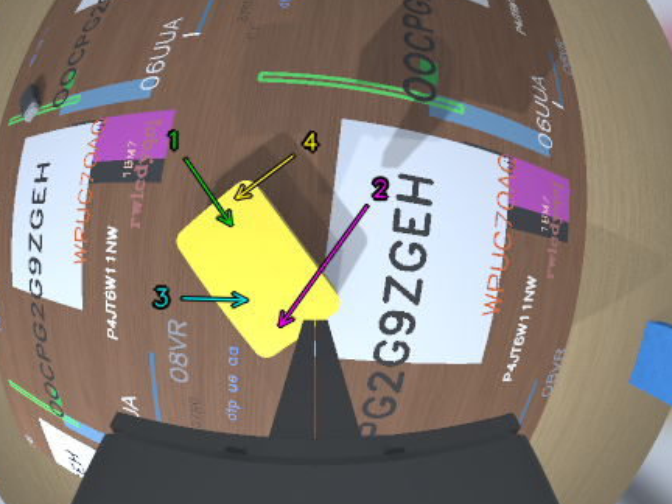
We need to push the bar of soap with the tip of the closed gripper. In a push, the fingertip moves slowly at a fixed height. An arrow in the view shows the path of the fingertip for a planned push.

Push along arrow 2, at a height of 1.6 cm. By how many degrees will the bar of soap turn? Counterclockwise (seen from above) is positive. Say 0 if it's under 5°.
-41
